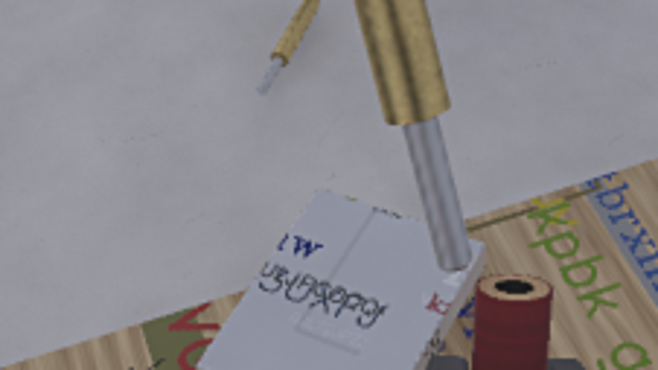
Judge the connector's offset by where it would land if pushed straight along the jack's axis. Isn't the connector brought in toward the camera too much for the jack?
Yes
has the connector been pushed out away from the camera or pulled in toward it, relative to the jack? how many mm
pulled in toward the camera, 2.5 mm
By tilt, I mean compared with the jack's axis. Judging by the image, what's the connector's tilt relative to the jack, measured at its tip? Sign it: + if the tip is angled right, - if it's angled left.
15.6°
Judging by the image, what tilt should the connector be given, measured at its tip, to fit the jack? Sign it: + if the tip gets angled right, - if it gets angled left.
-15.6°
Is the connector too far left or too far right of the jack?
left
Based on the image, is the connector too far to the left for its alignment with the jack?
Yes
